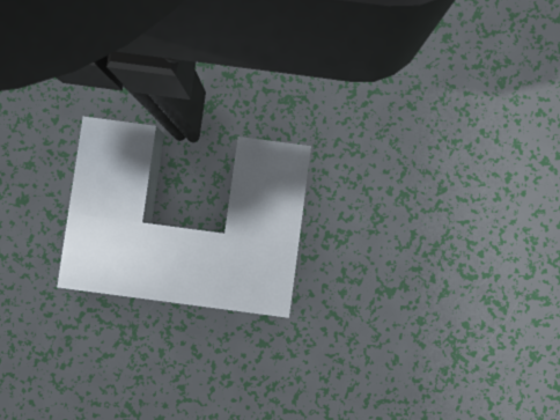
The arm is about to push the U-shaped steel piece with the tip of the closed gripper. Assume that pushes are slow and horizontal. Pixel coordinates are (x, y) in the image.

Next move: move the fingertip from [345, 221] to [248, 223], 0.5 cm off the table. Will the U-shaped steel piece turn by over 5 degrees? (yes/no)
no

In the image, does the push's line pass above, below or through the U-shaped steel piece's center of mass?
Through it

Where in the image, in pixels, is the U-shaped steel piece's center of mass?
[187, 226]
